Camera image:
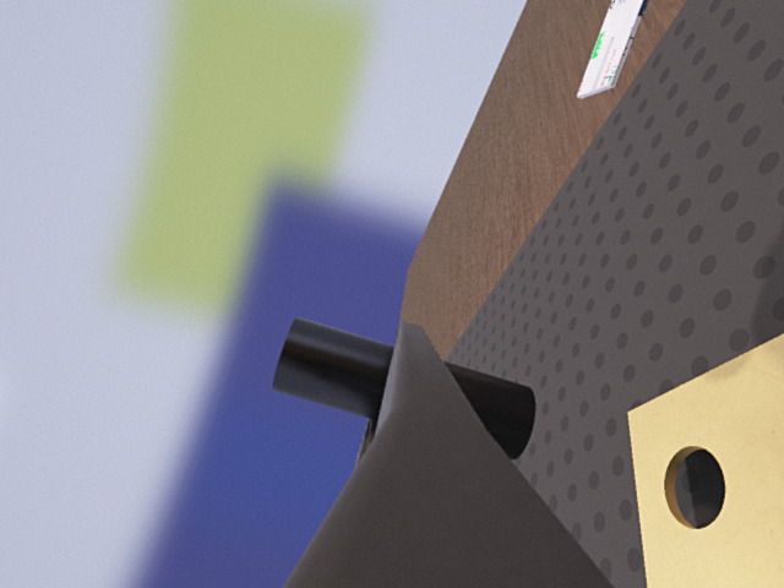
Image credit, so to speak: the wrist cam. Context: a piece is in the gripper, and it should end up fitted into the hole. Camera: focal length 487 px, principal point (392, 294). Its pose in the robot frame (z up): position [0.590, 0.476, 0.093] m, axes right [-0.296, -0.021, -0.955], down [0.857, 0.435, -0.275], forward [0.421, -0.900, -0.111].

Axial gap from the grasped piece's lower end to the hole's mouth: 36.8 mm

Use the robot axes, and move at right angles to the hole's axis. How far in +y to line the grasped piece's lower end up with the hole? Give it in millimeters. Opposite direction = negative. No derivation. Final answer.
6.8

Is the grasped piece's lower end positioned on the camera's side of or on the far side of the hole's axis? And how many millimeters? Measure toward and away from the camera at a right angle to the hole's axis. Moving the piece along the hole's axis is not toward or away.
5.8 mm to the far side

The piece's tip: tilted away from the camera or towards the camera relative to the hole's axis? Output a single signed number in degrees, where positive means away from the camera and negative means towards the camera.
-2

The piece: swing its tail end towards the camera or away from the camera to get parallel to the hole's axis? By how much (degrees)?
2° towards
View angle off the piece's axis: 69°

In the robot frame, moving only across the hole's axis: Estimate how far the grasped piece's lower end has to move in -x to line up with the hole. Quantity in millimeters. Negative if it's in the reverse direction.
0.6
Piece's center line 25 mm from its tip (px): (405, 388)

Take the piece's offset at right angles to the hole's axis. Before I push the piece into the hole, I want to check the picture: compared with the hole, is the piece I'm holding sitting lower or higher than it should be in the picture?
higher

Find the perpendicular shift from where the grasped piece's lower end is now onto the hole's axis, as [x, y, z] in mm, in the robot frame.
[-0.6, 6.8, 0.0]
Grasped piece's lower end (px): (518, 422)
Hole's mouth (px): (692, 486)
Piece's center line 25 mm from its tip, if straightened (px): (405, 392)

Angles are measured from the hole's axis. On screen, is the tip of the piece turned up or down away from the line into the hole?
down

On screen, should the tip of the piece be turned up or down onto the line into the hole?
up
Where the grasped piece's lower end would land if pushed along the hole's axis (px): (674, 463)

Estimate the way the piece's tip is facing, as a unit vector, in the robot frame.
[0.00, 0.05, -1.00]
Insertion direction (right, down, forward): [0.96, 0.28, 0.11]

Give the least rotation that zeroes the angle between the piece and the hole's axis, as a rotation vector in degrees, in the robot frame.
[-3, 0, 0]
